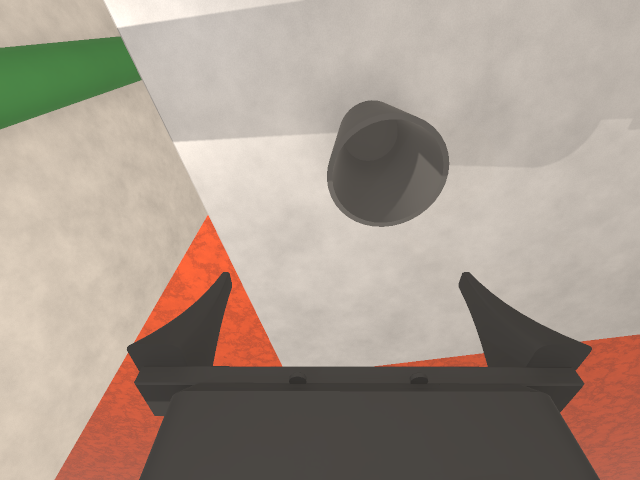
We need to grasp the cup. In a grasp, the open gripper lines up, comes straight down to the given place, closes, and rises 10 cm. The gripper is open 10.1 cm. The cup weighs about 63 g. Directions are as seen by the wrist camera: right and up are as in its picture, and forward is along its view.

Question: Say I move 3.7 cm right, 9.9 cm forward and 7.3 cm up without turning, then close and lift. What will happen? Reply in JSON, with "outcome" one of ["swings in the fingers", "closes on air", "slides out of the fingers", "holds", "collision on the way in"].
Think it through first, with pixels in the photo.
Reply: Open fingertips: (317, 166) and (451, 166)
Their height above the table: 5.0 cm
Way in: clear.
The fingers overlap it by 4.0 cm from their tips.
Width at the pads: 7.5 cm
Once gripped, the pads press on it head-on.
Weight: about 63 g
Center of mass: (376, 150), 1.0 cm horizontally from the middle of where it's gripped
The pads can hold that.
Answer: {"outcome": "holds"}

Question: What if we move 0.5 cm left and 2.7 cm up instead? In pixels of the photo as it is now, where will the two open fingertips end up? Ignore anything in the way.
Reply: (220, 217) and (449, 216)

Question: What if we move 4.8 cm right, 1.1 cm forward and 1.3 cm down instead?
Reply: (338, 304) and (551, 304)

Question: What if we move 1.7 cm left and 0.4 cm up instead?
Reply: (193, 269) and (422, 269)

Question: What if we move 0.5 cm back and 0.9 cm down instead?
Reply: (227, 300) and (465, 300)

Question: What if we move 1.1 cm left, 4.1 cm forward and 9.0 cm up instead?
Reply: (232, 113) and (408, 112)

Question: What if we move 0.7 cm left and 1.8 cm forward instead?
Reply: (227, 274) and (430, 274)

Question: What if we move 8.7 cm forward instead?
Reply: (265, 264) and (406, 263)

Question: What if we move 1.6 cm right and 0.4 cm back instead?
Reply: (264, 280) and (501, 280)
